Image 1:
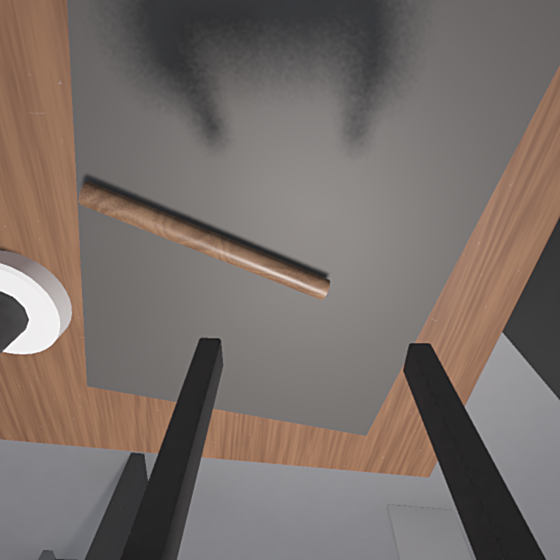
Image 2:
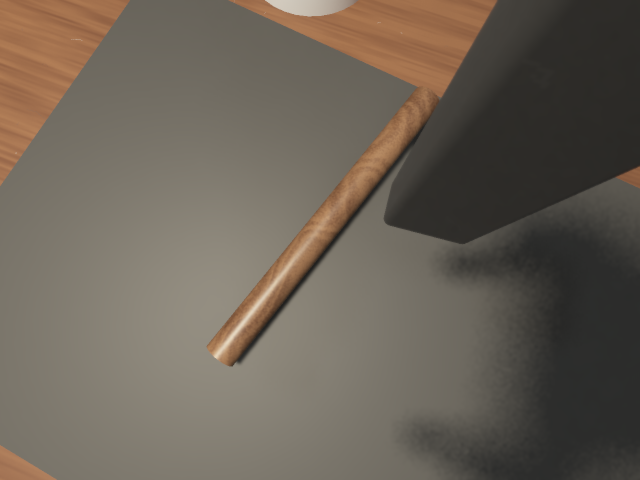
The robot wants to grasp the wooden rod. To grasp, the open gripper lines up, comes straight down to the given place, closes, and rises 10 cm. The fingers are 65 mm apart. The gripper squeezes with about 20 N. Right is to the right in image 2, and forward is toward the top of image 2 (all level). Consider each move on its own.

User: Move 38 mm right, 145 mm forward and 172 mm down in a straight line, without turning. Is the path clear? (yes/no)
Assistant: no

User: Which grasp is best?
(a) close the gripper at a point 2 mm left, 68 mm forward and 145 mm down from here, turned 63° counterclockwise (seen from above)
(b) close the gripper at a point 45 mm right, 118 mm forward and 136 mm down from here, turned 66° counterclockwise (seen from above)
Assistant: (a)

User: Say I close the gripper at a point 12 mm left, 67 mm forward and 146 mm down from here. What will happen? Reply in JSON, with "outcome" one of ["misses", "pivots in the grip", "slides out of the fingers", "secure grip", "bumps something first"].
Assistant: {"outcome": "bumps something first"}

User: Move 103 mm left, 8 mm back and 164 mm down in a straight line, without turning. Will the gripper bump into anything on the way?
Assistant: Yes

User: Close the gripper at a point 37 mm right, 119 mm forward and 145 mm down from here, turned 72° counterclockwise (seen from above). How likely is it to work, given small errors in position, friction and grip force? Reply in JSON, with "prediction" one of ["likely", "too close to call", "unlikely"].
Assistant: {"prediction": "likely"}

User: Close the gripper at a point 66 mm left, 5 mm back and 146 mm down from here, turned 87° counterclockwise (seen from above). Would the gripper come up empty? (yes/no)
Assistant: yes

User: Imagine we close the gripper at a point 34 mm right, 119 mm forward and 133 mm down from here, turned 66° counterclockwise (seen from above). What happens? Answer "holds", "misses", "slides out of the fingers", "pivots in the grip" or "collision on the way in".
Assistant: misses

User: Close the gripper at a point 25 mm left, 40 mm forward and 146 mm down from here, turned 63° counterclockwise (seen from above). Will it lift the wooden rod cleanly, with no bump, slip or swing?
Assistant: Yes

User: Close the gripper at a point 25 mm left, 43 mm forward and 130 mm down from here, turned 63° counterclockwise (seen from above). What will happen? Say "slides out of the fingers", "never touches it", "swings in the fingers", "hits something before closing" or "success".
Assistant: never touches it

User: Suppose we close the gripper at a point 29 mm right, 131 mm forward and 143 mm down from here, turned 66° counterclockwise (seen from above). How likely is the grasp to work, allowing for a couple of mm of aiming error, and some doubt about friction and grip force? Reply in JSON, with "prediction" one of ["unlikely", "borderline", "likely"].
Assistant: {"prediction": "borderline"}
